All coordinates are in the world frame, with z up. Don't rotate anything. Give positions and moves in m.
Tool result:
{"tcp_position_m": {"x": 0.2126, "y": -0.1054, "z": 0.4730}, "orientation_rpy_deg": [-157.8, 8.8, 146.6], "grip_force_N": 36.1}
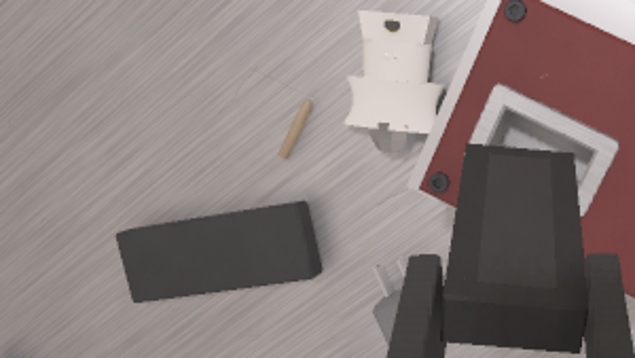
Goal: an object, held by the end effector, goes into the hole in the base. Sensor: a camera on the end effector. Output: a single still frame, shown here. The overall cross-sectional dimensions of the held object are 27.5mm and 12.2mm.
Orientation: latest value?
[-157.8, 8.8, 146.6]

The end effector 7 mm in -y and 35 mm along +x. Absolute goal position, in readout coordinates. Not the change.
{"x": 0.2476, "y": -0.1124, "z": 0.4730}
